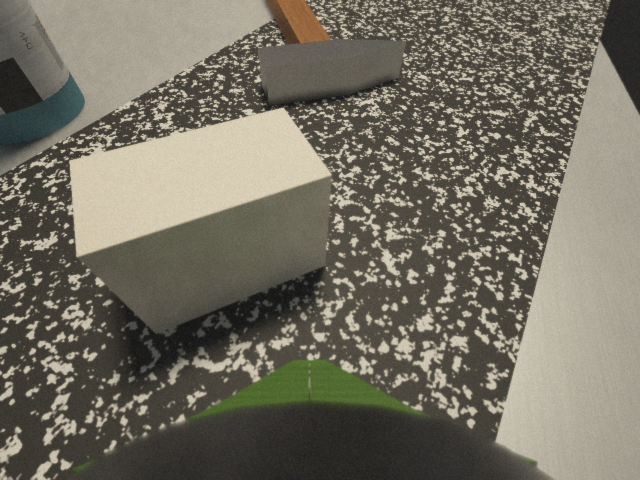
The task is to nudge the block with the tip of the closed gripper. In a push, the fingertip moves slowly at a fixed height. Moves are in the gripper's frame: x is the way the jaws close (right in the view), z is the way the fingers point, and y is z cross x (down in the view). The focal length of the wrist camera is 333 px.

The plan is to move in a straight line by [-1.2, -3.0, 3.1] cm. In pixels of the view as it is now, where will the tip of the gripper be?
[274, 242]

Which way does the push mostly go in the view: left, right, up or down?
up

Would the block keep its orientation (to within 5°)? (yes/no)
no

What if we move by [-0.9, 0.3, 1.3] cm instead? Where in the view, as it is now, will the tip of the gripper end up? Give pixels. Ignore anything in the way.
[282, 357]

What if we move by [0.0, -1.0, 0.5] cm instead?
[309, 329]
